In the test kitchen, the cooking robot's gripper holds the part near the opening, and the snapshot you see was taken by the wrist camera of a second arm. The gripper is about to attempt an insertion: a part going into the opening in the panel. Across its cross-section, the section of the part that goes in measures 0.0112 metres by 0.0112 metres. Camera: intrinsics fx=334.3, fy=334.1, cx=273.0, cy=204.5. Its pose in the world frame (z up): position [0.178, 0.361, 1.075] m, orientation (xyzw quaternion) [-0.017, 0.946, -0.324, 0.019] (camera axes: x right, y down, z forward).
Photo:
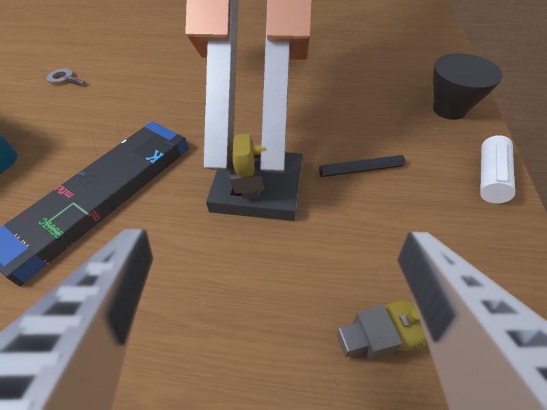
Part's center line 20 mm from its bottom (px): [247, 170]

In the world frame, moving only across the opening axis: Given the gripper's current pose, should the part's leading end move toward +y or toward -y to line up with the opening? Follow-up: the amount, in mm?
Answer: -y, 2.7 mm
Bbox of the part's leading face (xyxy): [243, 185, 259, 198]
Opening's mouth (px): [241, 189]
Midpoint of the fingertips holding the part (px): [245, 170]

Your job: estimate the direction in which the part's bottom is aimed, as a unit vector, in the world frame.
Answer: [-0.05, 0.00, -1.00]

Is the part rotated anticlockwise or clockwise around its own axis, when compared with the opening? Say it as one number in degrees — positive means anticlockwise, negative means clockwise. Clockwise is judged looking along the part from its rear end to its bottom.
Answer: +11

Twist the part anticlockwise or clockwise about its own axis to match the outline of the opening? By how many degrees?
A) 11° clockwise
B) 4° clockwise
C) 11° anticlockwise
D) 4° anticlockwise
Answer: A

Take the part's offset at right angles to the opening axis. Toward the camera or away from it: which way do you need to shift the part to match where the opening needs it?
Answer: Away

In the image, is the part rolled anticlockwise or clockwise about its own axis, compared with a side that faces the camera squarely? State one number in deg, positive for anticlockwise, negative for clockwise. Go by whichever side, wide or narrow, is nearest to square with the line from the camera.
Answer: -8
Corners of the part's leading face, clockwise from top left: [243, 186], [259, 185], [259, 197], [243, 198]

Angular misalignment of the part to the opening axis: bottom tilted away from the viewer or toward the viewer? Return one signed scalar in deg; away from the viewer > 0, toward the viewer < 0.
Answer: -1

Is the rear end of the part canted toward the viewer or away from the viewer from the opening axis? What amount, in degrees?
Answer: Away, 1°

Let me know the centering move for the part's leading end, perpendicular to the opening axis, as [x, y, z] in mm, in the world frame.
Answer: [7.0, -2.7, 0.0]

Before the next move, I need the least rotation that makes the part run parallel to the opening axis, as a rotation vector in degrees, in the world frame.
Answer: [0, -3, 0]
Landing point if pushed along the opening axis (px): [251, 192]
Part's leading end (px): [251, 191]
